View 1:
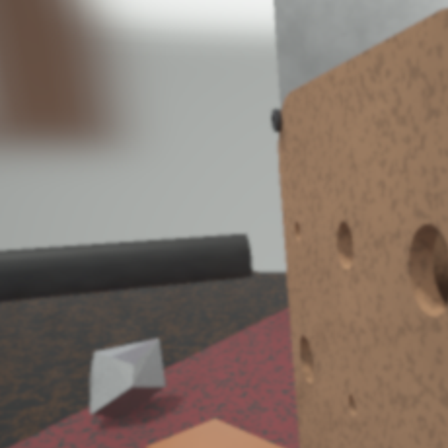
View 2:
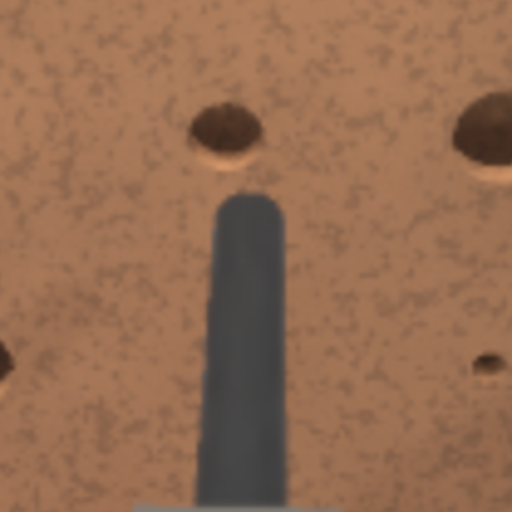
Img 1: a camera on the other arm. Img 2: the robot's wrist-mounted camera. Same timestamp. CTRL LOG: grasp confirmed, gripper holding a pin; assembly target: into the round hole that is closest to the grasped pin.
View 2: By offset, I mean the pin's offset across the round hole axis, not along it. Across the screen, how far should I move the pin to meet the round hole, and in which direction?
2.8 mm to the left
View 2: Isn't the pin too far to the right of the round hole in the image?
Yes
